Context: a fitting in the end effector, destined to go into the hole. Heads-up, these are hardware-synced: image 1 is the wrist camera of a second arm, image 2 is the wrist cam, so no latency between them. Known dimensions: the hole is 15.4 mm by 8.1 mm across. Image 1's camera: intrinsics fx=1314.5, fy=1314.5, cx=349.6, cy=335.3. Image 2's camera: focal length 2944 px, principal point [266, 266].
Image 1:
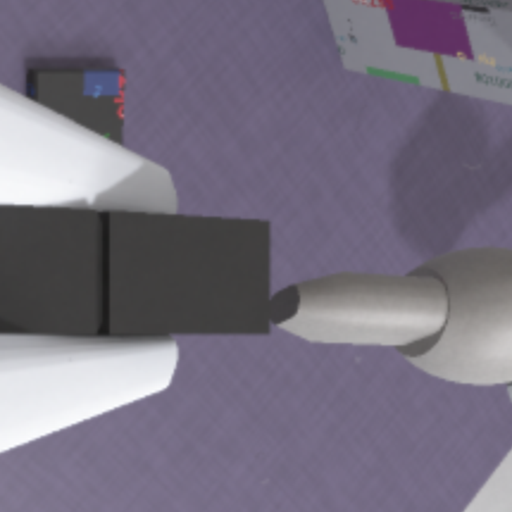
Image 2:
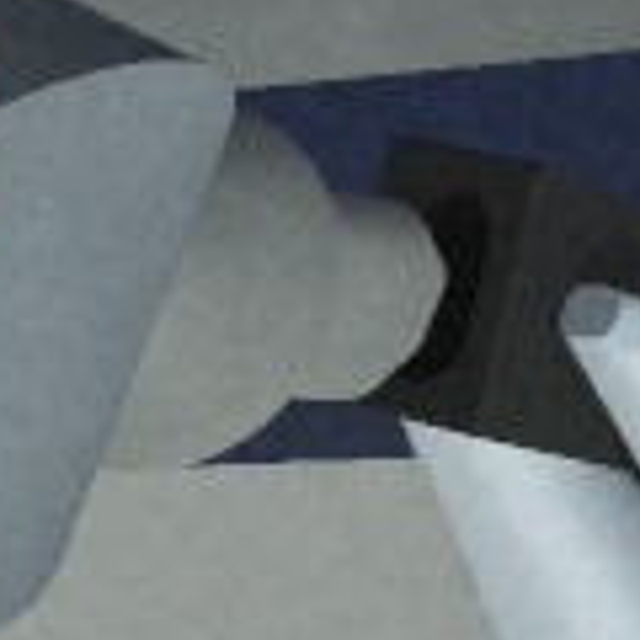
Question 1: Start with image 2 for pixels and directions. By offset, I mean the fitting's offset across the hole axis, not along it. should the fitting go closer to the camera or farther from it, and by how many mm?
farther from the camera, 3 mm
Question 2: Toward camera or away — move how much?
3 mm away from the camera.
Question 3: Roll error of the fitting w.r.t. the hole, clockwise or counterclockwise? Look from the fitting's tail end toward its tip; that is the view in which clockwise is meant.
clockwise
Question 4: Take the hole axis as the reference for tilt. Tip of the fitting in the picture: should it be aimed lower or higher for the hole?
lower
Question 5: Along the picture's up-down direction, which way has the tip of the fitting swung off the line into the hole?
Upward
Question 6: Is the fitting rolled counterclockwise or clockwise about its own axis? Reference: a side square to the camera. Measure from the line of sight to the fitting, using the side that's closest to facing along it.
clockwise
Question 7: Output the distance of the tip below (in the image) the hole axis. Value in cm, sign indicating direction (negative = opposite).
0.2
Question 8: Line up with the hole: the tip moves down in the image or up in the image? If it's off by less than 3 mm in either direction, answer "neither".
neither
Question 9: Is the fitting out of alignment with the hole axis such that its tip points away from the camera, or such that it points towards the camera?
away
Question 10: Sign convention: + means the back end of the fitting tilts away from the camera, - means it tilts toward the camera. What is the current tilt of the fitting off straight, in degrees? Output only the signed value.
-2
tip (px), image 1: [284, 304]
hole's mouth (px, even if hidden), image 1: [226, 280]
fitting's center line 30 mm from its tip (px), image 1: [470, 315]
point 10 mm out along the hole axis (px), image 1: [290, 282]
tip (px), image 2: [409, 302]
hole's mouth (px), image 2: [432, 282]
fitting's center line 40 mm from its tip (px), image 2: [96, 282]
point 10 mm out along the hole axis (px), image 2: [365, 262]
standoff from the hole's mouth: 0.8 cm
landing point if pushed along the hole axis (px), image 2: [459, 316]
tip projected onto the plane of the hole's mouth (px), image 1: [234, 304]
